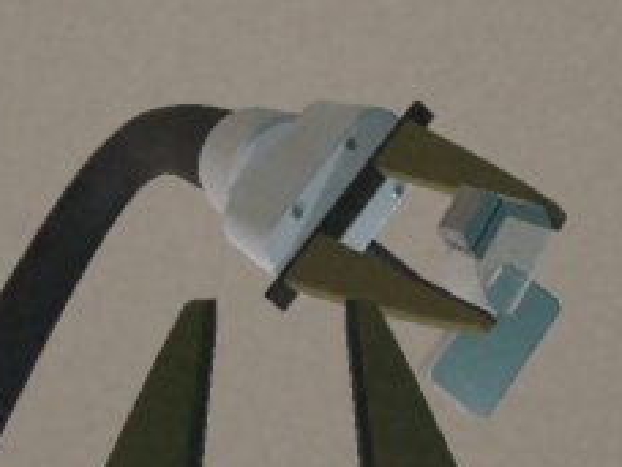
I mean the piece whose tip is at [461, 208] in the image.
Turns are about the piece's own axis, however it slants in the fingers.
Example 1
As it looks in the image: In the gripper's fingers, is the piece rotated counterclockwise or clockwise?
Counterclockwise
